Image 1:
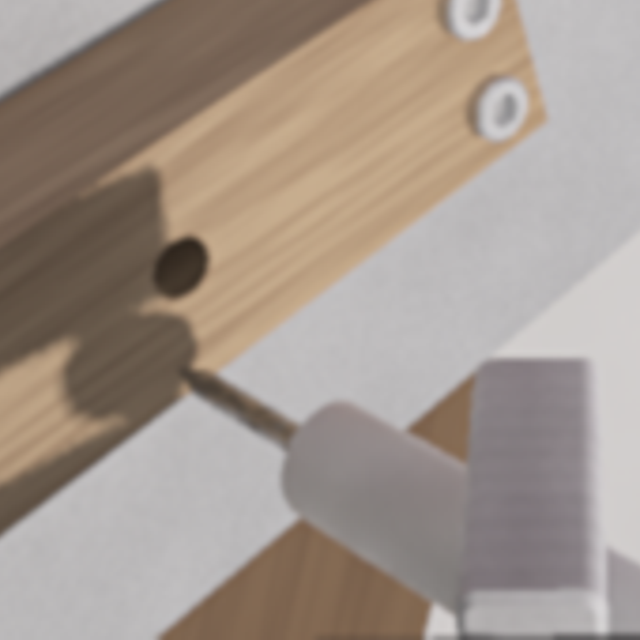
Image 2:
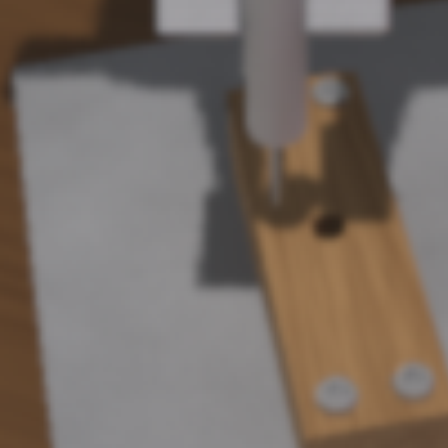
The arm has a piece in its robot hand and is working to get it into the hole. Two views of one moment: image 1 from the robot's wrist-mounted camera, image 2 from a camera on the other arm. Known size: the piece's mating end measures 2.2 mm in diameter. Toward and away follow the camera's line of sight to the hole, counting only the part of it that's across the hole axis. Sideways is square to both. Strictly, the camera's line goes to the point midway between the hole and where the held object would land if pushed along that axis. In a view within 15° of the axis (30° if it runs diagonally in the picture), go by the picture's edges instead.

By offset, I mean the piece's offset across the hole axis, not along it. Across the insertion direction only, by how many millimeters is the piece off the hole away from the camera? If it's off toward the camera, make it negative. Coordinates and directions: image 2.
+3 mm
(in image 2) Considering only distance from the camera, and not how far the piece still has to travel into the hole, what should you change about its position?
Move it closer to the camera
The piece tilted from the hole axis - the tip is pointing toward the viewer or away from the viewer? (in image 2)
away
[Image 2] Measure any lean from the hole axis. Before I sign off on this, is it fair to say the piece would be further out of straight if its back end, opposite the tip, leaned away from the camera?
No
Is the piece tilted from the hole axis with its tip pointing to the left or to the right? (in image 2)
left
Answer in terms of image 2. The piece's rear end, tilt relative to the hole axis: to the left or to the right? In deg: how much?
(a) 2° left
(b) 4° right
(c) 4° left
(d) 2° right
d
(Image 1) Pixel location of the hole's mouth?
(181, 268)
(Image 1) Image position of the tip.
(178, 368)
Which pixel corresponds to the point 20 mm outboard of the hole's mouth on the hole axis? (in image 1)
(335, 371)
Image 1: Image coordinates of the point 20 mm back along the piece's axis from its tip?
(341, 467)
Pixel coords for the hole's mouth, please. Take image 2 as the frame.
(328, 226)
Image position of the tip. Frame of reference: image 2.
(279, 211)
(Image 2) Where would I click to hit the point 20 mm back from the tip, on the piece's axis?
(276, 118)
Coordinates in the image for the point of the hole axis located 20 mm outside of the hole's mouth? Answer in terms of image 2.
(324, 129)
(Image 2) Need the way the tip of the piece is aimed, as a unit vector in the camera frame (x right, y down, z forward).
[-0.05, 0.56, 0.83]
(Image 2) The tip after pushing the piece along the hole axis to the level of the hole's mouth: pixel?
(279, 217)
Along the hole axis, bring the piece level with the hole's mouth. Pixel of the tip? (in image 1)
(170, 362)
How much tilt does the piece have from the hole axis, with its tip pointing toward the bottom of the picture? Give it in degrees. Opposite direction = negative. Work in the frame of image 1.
4
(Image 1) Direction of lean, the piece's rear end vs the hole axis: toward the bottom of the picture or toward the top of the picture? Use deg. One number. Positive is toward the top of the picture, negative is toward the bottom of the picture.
4
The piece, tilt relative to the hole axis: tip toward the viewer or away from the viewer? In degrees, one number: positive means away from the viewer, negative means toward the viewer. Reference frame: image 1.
0
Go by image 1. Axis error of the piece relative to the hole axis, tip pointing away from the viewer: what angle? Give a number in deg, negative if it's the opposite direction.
0
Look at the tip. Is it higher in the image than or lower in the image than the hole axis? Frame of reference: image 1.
lower
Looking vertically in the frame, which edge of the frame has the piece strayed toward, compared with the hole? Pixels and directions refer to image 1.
The bottom edge
